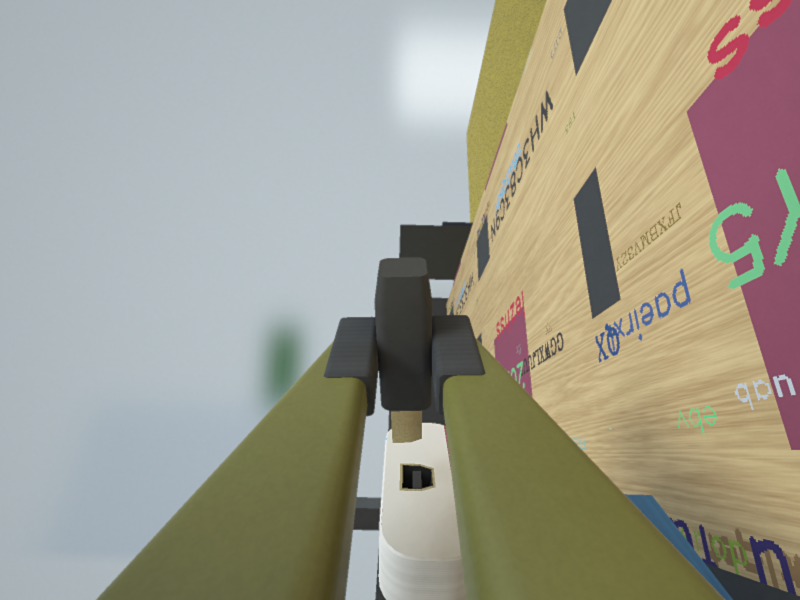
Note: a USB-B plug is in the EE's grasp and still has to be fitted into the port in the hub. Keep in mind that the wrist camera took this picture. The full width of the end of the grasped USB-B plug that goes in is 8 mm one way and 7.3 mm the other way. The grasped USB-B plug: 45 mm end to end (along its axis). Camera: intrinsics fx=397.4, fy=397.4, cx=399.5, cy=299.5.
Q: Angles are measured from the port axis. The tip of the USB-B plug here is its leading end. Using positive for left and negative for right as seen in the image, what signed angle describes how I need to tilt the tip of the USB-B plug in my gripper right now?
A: 2.6°
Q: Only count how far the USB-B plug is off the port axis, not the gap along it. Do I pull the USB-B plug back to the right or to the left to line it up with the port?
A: right
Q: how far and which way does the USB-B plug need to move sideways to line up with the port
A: 3.1 mm right
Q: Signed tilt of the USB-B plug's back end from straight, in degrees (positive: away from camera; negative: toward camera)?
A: -9.6°
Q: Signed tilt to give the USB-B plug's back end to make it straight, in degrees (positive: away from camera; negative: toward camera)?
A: +9.6°
